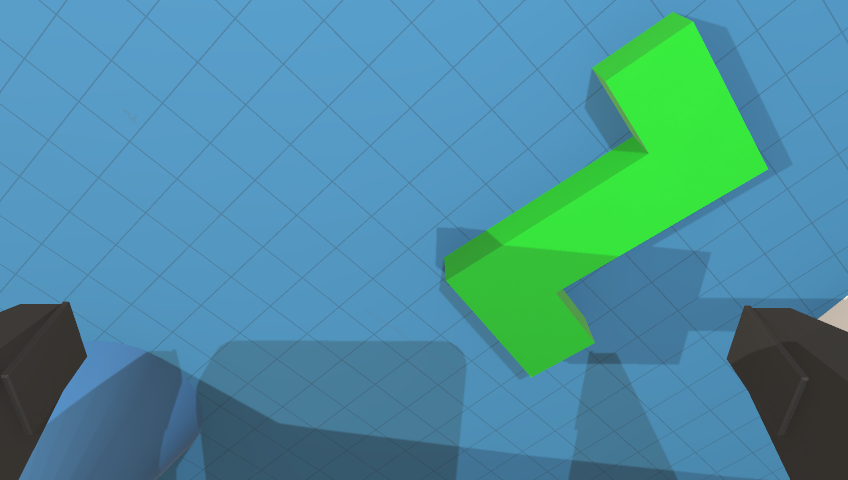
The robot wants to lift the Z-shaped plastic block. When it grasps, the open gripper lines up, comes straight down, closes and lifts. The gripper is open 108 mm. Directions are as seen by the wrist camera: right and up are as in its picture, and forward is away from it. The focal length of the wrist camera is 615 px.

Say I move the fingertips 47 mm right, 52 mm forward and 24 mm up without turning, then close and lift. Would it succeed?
Yes.

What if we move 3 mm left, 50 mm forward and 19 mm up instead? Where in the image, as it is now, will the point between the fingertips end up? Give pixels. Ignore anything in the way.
[400, 223]
